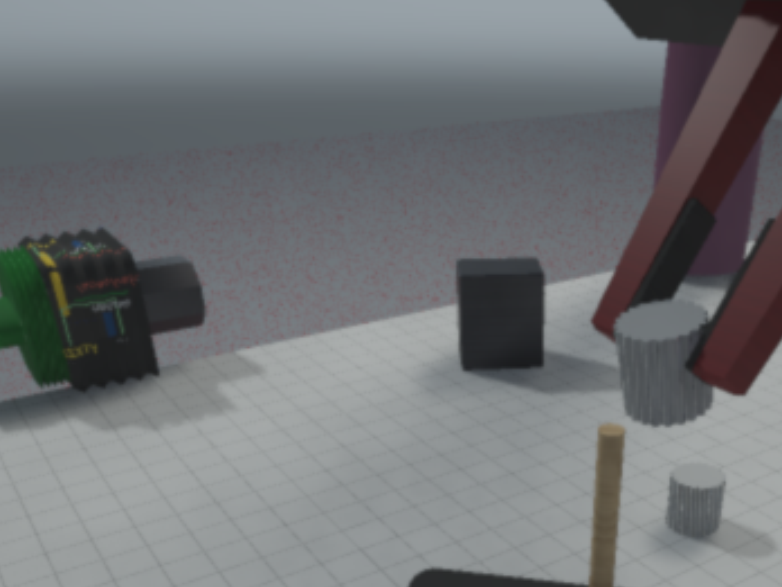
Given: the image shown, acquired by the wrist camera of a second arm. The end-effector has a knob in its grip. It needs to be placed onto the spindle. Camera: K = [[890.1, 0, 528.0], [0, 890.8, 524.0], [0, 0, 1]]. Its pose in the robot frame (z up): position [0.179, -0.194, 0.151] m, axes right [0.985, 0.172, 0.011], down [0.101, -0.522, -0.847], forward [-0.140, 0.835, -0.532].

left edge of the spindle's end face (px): [597, 428]

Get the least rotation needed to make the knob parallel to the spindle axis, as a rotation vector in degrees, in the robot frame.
[-7, 10, 0]

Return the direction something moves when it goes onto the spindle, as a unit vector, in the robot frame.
[0.00, 0.00, -1.00]
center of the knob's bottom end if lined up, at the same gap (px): [616, 356]
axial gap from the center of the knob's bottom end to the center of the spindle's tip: 17.5 mm

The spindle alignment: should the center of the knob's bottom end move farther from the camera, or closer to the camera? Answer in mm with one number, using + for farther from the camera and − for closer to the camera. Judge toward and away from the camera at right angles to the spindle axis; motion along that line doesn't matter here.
+23.0

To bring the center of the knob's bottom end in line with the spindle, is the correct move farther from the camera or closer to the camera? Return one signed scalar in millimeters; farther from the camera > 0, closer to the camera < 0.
+23.0

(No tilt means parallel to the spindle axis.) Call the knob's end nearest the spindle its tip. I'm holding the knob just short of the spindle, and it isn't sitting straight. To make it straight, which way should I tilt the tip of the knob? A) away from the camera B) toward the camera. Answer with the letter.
B

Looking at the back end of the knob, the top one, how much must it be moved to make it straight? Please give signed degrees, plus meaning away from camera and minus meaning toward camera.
+6°
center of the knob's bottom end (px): [668, 403]
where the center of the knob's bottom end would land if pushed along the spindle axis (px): [660, 482]
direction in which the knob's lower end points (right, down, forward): [0.17, 0.79, 0.59]

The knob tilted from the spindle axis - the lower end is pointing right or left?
right

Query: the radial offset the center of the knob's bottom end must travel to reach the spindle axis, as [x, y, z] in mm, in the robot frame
[-12.2, 22.6, 0.0]
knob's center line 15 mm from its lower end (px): [662, 333]
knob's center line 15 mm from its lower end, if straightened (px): [676, 329]

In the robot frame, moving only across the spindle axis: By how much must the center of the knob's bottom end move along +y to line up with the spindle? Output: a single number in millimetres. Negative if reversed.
+22.6
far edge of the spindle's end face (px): [612, 423]
